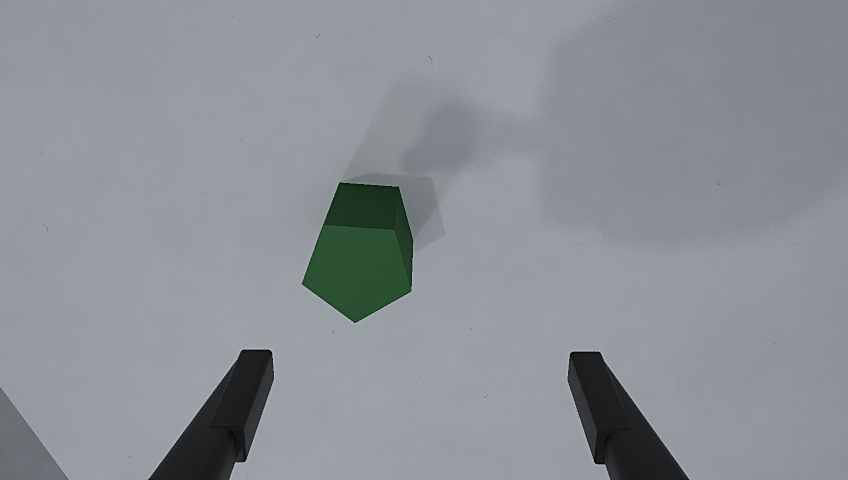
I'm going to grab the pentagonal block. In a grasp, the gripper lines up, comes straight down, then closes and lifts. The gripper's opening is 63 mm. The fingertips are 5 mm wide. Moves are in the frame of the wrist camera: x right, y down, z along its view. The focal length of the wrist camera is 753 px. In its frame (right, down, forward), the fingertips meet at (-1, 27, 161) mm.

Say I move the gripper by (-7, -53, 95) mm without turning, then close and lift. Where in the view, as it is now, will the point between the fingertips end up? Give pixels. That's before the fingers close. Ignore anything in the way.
(400, 163)

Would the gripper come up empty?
Yes.
